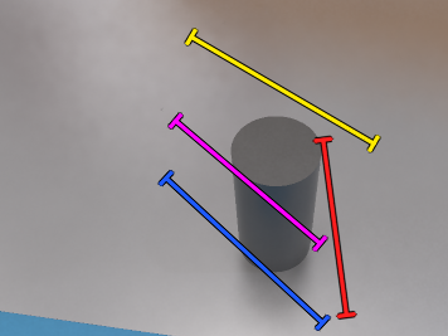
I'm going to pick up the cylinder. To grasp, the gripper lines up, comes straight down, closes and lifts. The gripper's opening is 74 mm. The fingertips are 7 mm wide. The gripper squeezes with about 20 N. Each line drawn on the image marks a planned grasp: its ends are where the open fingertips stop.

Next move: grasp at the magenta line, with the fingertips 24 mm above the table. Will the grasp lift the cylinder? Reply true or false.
true
